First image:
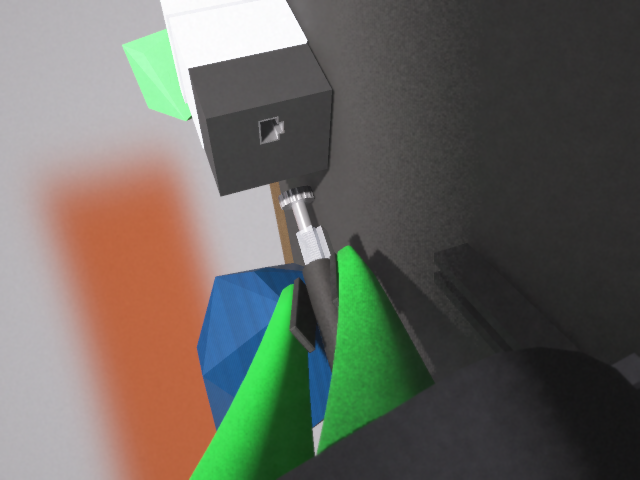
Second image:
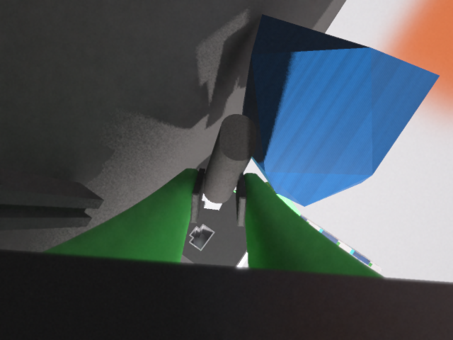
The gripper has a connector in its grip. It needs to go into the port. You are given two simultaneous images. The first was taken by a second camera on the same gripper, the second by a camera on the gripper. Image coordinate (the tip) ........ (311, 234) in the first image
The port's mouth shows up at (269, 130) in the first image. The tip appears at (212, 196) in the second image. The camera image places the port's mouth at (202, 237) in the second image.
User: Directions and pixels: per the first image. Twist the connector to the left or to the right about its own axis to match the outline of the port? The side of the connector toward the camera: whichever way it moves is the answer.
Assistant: Right
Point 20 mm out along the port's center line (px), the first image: (284, 166)
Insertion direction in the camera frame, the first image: [-0.34, -0.79, 0.51]
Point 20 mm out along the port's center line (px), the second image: (203, 225)
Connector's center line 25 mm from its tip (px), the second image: (221, 174)
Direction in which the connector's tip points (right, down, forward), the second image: [-0.18, 0.40, 0.90]
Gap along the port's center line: 51.1 mm
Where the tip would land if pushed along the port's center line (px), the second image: (205, 232)
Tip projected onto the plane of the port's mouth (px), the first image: (269, 136)

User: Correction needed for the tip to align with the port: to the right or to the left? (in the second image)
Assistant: Left

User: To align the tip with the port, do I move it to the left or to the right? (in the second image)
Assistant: Left
